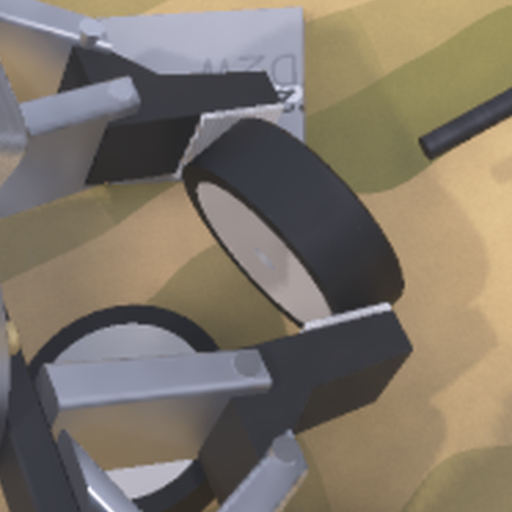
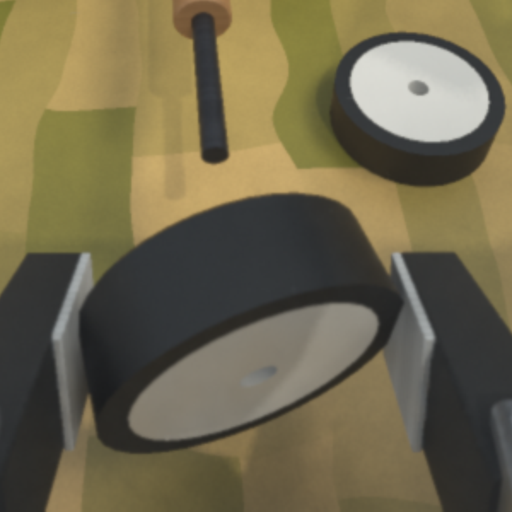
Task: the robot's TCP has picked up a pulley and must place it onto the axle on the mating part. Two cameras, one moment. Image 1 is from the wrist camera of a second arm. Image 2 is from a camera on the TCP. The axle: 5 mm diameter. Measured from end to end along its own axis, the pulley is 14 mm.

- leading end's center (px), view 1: [320, 207]
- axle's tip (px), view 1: [425, 149]
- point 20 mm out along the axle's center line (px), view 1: [333, 199]
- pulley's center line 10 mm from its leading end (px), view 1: [281, 243]
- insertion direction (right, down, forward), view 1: [0.85, -0.45, 0.27]
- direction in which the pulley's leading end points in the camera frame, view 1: [0.69, -0.61, 0.38]
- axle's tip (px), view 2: [215, 155]
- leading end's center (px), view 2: [224, 282]
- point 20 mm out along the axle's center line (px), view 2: [224, 262]
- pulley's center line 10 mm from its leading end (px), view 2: [247, 346]
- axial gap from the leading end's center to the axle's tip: 0.023 m
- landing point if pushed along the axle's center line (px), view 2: [213, 159]
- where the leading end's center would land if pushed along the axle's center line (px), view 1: [424, 150]
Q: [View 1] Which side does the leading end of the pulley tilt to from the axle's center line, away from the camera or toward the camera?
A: away
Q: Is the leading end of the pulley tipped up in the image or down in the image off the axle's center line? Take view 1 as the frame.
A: up
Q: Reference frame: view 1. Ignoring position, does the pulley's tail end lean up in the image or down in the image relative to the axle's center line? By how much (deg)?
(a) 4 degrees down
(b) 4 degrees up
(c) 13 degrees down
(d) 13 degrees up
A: c
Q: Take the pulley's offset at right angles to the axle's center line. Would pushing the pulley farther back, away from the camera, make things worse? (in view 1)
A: Yes
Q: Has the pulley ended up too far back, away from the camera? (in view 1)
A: Yes
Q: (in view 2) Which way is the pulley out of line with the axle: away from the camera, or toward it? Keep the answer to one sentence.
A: It is out of line away from the camera.
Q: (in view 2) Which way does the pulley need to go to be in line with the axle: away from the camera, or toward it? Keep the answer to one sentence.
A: It needs to go toward the camera.
